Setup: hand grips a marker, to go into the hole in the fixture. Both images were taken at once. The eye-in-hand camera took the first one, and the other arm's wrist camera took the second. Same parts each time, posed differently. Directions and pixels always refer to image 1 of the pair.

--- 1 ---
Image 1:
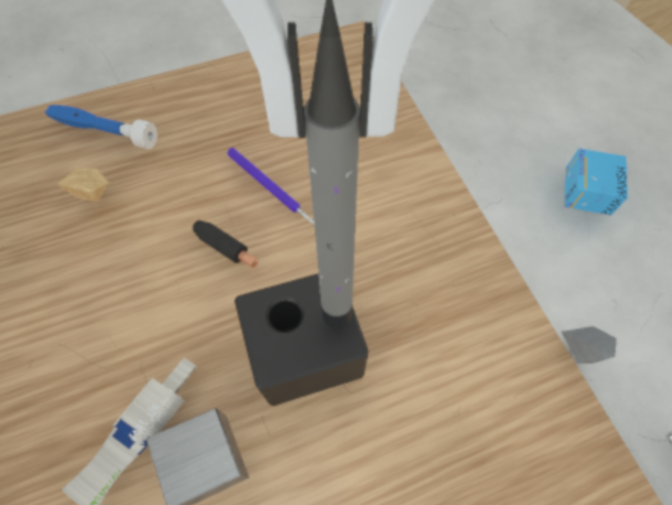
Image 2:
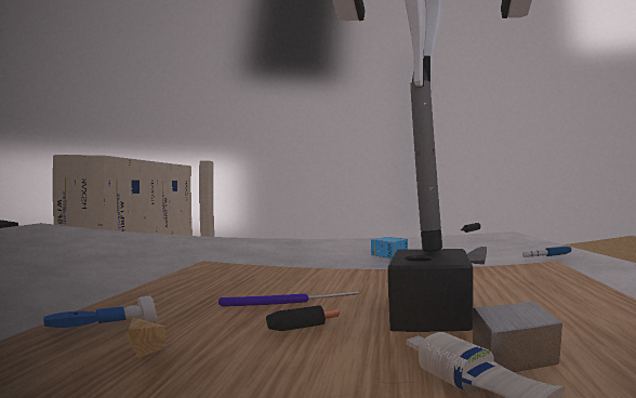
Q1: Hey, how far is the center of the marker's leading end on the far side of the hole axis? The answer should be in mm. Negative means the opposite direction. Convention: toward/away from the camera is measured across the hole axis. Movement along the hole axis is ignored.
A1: -4.8

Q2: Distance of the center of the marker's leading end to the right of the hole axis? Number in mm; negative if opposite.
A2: 23.8

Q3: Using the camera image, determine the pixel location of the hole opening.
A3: (284, 314)

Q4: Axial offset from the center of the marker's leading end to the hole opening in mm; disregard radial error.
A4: 0.9 mm

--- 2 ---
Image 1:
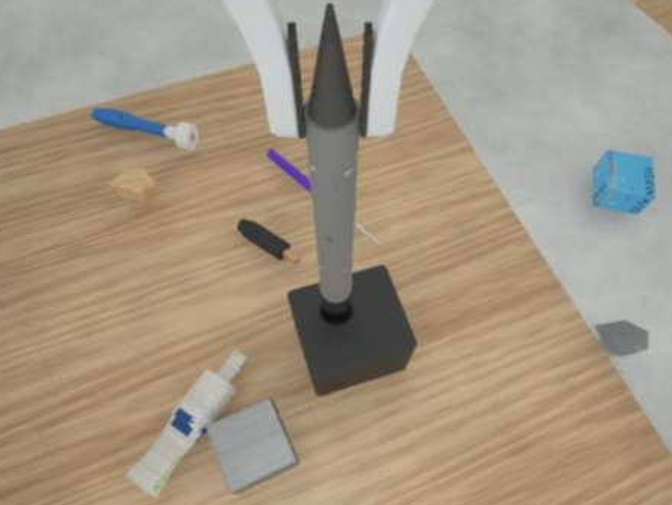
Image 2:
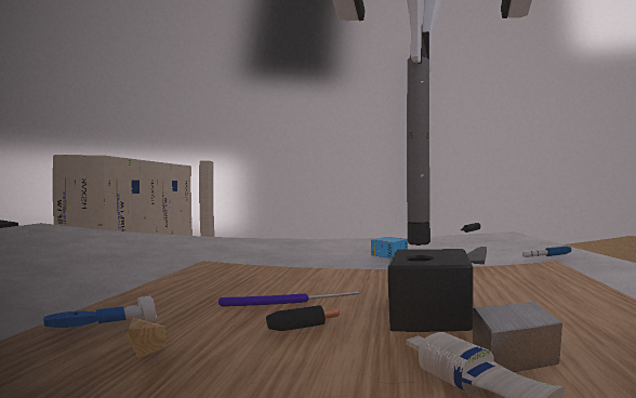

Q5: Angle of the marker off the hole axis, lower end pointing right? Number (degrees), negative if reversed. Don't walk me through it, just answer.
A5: 0

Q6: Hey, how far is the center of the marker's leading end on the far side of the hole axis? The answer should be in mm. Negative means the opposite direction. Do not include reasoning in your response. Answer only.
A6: 0.0

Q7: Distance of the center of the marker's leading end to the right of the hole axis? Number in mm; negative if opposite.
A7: 0.0

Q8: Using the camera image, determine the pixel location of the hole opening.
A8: (336, 308)

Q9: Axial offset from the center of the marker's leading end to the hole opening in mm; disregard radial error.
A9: 9.0 mm
